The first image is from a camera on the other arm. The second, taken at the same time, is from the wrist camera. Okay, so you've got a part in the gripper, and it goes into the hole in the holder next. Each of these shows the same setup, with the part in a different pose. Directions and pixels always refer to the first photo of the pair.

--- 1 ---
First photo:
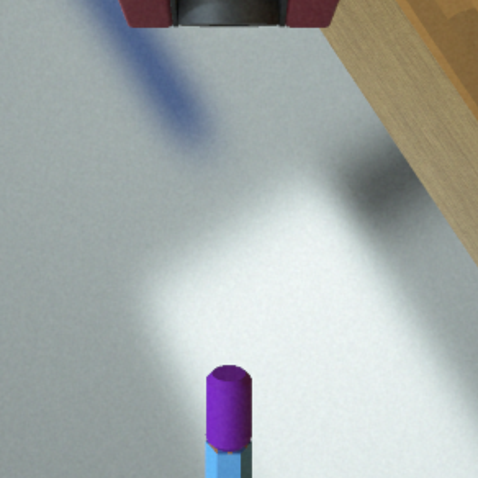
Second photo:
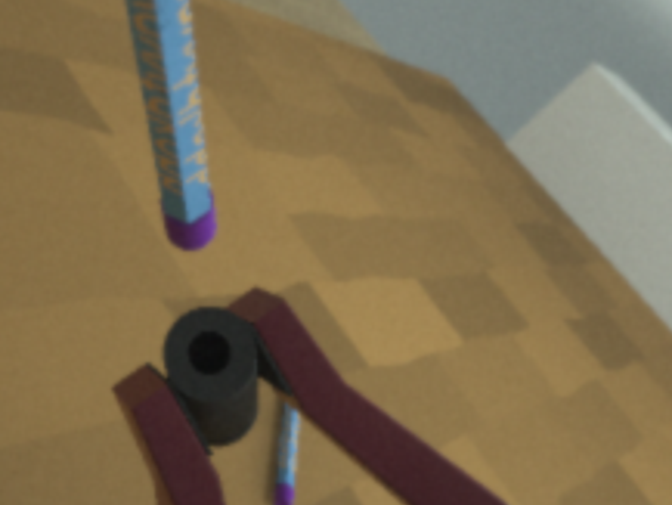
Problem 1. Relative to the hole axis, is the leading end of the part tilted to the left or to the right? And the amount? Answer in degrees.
Right, 0.1 degrees

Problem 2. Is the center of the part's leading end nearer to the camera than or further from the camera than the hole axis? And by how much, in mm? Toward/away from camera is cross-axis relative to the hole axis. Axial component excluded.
0.0 mm
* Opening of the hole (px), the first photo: [228, 25]

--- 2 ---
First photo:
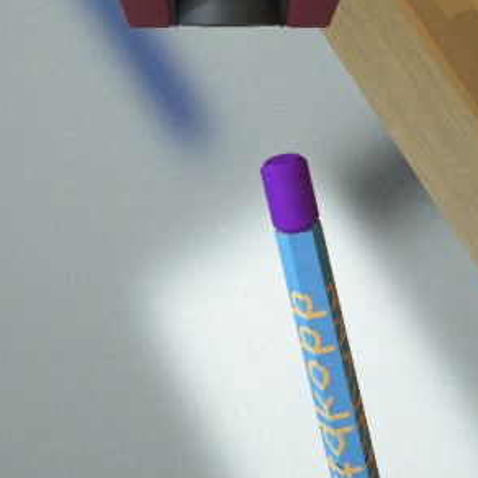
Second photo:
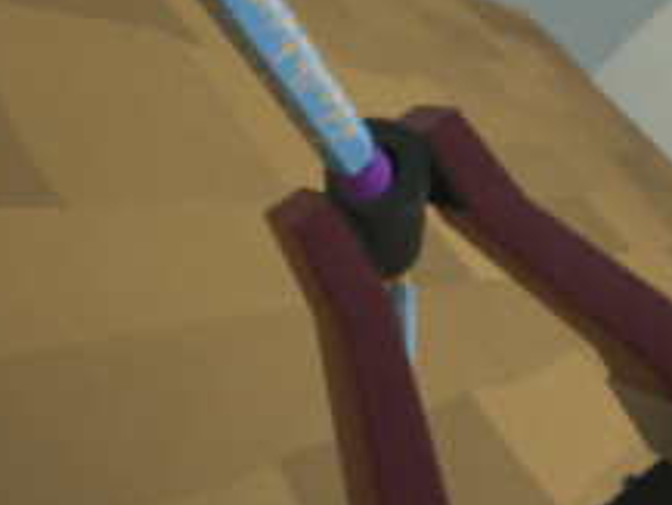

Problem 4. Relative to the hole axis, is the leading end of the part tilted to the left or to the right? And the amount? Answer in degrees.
Left, 12.8 degrees

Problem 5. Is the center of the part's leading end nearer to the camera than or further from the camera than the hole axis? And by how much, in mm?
Nearer, 7.7 mm
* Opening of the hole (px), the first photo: [228, 25]

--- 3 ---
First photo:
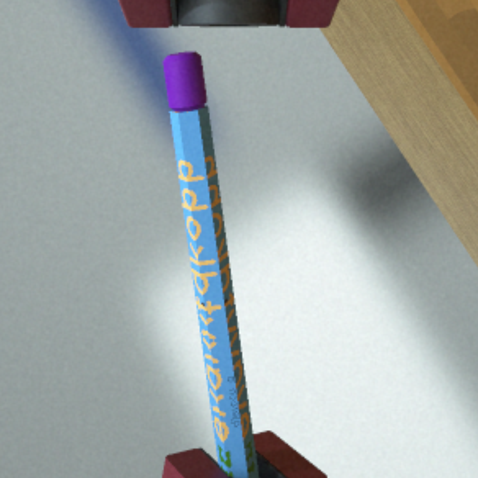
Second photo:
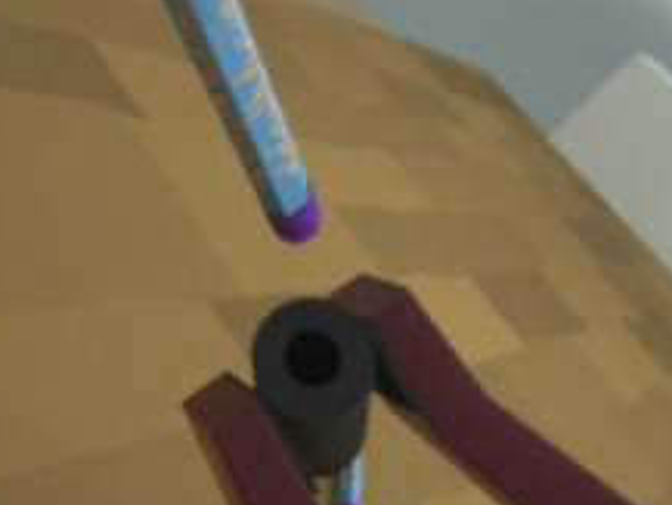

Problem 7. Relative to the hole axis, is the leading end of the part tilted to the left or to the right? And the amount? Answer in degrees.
Left, 8.0 degrees

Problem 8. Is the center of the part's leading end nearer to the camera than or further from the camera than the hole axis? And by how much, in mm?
Further, 16.2 mm
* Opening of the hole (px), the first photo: [228, 25]

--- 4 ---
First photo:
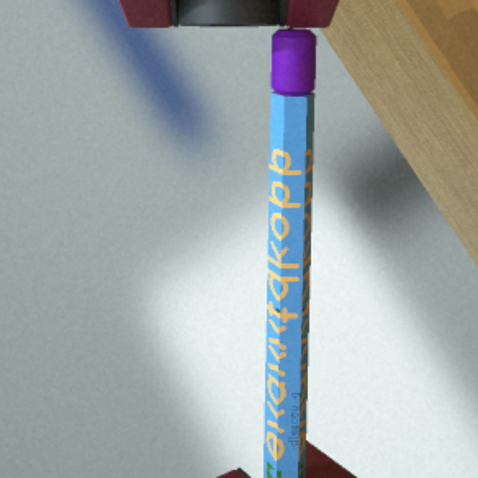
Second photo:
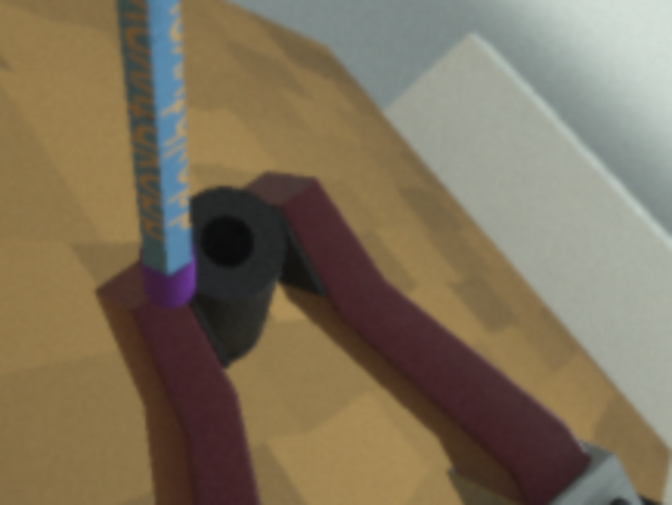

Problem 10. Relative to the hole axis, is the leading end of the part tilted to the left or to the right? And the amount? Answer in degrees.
Right, 1.3 degrees

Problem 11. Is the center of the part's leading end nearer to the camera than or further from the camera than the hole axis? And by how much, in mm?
Nearer, 0.1 mm
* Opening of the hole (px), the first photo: [228, 25]
